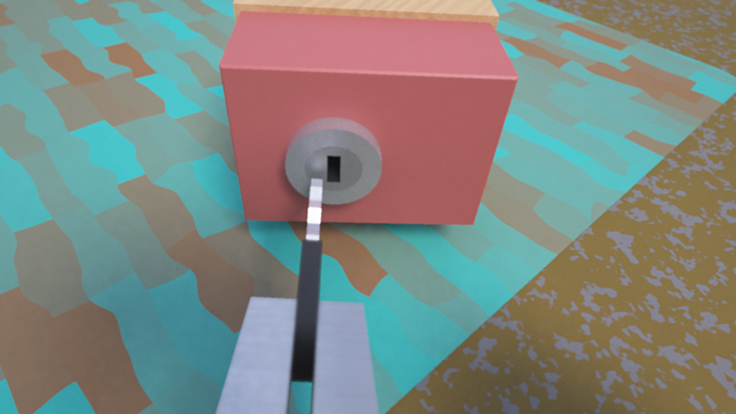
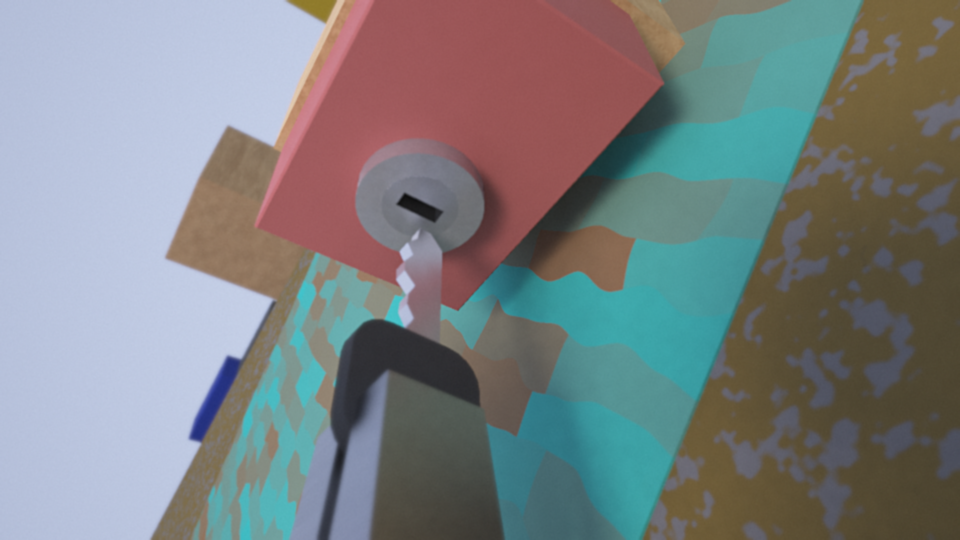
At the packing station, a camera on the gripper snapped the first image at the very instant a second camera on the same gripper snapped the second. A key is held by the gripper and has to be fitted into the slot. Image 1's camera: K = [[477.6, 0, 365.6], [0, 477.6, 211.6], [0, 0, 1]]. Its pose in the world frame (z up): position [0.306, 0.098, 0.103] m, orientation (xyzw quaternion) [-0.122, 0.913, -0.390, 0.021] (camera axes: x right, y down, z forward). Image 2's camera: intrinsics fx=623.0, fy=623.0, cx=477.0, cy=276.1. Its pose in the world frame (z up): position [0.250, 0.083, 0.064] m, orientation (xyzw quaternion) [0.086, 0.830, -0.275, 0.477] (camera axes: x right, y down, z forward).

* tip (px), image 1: (316, 182)
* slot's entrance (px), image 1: (333, 169)
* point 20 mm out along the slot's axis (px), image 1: (331, 234)
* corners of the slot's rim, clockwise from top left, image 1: (326, 155), (340, 155), (340, 182), (326, 182)
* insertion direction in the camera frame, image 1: [-0.02, -0.70, 0.72]
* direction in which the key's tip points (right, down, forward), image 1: [-0.02, -0.70, 0.72]
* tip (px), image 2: (421, 235)
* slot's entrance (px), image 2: (420, 207)
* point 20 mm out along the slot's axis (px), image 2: (414, 292)
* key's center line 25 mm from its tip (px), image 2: (414, 348)
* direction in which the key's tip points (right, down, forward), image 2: [-0.02, -0.70, 0.72]
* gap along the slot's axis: 1.9 mm
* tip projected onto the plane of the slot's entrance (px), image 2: (421, 228)
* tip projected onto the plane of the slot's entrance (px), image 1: (317, 177)

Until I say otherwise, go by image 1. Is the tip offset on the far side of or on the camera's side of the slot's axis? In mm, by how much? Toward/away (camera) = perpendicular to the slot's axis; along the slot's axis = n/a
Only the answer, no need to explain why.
far side, 2.6 mm

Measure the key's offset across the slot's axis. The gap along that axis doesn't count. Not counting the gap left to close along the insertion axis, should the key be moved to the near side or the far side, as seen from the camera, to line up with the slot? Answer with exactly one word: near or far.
near

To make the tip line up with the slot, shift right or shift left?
right

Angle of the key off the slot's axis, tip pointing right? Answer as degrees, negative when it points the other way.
0

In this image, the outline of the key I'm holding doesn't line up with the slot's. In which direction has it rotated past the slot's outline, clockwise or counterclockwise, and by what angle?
Clockwise, 4°.
